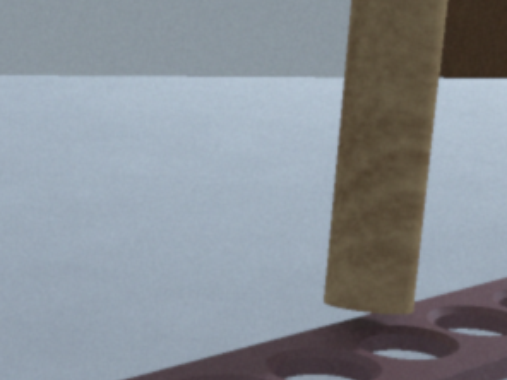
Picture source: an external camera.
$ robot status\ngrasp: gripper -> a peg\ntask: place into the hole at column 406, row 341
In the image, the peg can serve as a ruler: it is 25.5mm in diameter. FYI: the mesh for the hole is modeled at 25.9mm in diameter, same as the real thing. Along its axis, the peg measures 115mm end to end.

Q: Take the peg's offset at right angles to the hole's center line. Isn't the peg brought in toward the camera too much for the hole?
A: No
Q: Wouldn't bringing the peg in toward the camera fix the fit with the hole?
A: Yes
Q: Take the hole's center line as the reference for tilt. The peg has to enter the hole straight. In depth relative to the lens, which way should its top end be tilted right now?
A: Toward the lens
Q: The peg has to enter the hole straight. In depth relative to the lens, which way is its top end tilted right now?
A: Away from the lens
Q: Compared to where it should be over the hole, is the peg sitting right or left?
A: left
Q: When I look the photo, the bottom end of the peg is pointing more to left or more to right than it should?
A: left
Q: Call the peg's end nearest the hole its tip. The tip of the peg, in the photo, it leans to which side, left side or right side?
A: left
